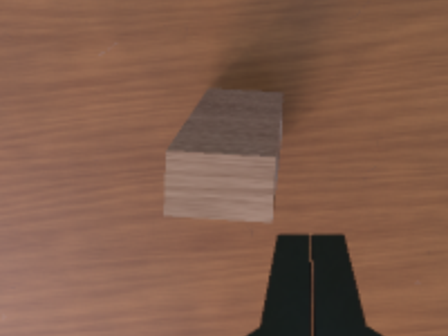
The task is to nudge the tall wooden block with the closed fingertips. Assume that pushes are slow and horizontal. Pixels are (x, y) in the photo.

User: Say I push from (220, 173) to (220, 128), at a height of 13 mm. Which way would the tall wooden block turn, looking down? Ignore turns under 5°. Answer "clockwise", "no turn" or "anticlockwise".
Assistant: clockwise

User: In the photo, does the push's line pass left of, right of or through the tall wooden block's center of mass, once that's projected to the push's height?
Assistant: Left of it

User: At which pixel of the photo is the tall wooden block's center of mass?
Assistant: (234, 143)

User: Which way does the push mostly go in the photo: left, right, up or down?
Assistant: up
